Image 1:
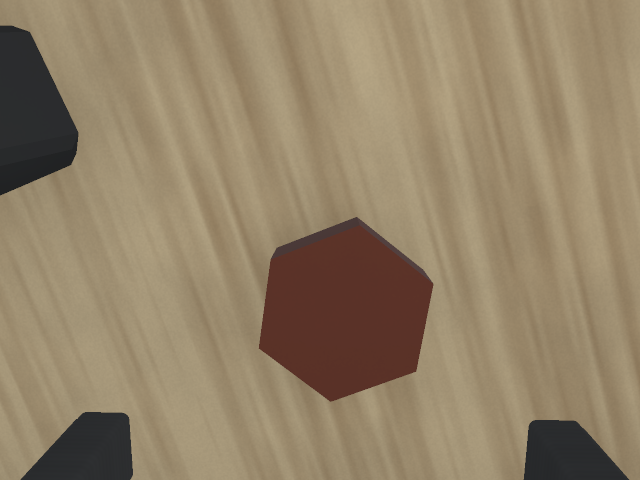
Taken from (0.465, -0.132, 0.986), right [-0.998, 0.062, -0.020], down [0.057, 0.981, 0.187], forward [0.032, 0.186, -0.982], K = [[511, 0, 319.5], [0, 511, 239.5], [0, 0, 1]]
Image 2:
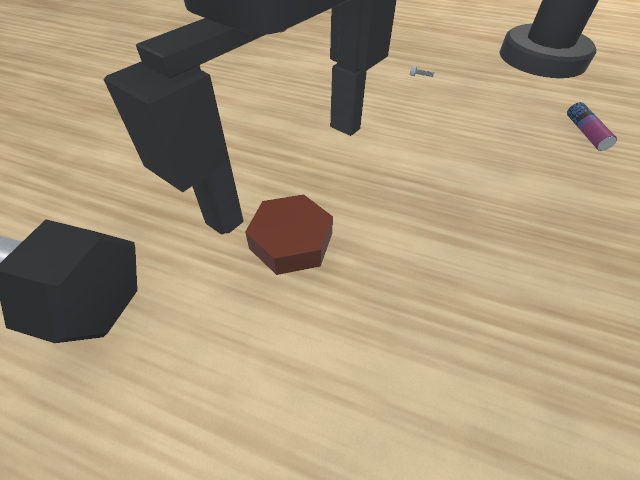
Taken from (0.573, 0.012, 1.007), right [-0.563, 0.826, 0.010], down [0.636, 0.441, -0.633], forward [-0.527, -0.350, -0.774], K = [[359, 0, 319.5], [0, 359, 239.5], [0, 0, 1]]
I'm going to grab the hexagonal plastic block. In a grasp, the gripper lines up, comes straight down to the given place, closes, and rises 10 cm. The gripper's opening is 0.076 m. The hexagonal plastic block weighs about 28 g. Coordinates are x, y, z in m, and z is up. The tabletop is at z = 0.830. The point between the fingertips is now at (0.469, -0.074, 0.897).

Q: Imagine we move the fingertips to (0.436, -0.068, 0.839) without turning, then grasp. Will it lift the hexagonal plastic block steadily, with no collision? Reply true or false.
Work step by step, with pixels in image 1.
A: Open fingertips: (312, 346) and (563, 350)
Their height above the table: 0.009 m
Way in: a finger hits the hexagonal plastic block at (307, 334).
Answer: false
